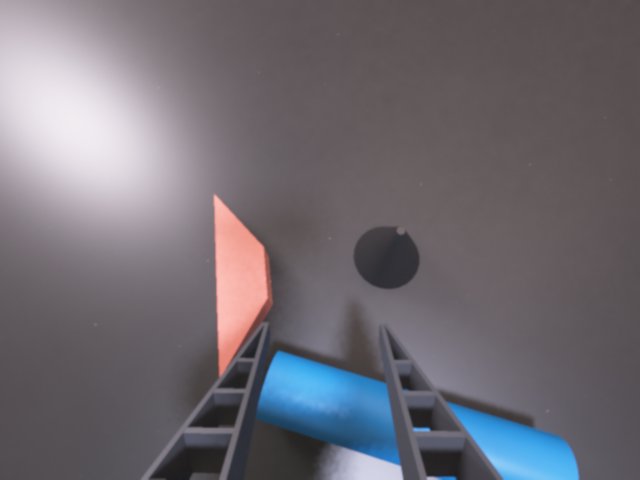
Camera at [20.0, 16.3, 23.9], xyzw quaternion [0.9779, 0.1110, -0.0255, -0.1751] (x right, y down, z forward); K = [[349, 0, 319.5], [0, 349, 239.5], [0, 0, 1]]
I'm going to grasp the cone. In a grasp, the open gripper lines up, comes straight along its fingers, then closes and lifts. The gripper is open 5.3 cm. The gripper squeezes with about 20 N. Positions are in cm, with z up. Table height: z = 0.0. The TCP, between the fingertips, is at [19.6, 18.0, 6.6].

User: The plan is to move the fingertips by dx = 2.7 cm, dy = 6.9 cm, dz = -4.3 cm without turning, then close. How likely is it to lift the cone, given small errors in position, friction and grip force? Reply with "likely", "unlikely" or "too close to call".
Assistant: likely
